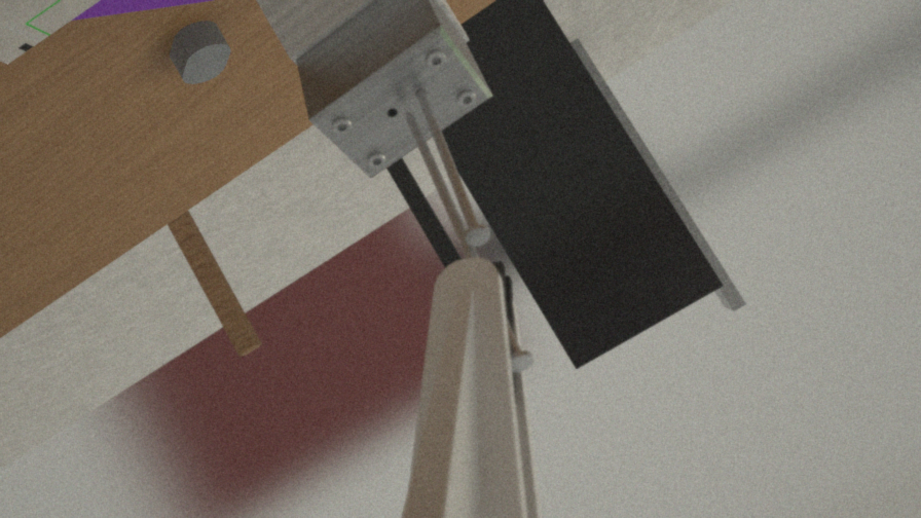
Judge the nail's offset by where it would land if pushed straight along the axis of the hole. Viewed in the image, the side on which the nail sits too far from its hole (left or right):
Right

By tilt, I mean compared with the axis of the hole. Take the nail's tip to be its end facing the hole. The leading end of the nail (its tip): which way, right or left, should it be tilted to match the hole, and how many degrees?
Right, 3°

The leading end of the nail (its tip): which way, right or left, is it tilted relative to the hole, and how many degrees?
Left, 3°
